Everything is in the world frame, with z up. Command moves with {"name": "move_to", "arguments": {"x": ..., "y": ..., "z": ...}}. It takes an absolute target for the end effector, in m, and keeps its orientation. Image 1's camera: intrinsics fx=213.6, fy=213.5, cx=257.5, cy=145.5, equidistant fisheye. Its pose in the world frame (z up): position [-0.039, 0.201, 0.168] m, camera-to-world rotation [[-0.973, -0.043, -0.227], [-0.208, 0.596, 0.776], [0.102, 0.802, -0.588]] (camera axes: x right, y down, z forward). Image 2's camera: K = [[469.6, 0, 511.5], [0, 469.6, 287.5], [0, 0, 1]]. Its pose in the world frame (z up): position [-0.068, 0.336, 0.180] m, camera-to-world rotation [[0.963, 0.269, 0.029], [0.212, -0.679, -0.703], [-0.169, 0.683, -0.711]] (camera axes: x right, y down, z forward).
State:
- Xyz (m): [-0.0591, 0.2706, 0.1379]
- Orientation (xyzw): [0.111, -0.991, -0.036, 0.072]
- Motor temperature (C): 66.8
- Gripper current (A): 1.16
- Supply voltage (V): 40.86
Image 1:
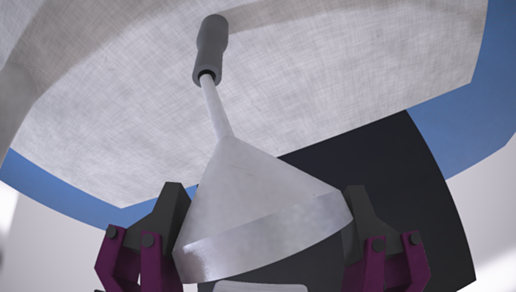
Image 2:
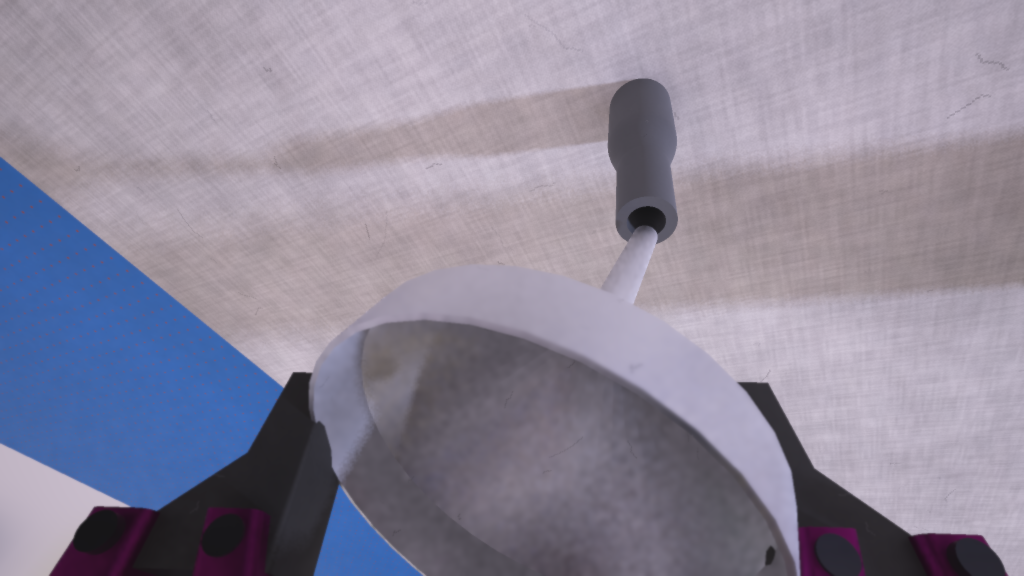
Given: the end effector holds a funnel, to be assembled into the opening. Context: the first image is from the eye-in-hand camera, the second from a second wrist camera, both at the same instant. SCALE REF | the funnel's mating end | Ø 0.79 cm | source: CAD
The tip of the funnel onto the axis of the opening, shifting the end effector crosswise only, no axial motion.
{"name": "move_to", "arguments": {"x": -0.0595, "y": 0.2724, "z": 0.1379}}
